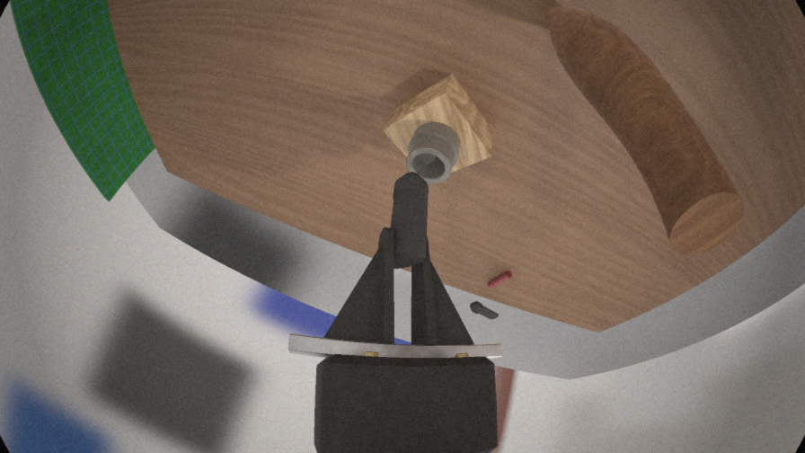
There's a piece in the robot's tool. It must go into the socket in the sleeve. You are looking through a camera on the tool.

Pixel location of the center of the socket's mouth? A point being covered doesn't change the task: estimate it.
(428, 167)
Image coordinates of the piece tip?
(412, 177)
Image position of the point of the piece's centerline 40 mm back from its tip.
(406, 242)
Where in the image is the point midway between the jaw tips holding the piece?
(402, 232)
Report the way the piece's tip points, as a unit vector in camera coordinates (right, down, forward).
[0.08, -0.83, 0.55]
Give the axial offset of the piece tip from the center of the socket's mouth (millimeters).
12.2 mm
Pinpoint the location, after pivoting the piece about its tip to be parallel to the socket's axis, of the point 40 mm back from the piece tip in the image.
(389, 237)
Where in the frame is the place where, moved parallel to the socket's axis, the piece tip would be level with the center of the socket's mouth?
(417, 162)
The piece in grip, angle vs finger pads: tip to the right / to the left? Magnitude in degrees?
Right, 6 deg
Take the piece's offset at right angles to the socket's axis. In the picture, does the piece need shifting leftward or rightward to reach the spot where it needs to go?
It needs shifting rightward.
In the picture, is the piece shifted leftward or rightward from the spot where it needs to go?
It's shifted leftward.
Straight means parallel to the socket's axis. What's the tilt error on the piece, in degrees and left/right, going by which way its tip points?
11° left
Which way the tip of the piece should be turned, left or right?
It should be turned to the right.
